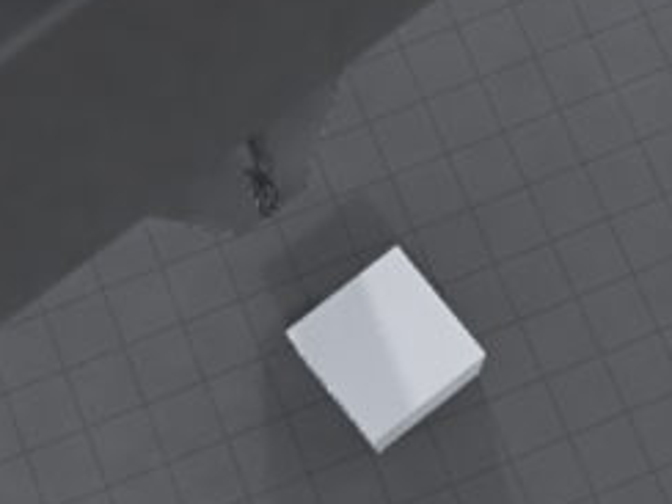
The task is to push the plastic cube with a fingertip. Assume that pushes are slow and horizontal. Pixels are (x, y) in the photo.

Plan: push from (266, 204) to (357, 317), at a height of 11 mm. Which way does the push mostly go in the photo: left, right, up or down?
down

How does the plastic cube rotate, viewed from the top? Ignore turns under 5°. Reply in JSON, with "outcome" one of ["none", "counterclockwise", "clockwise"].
{"outcome": "none"}
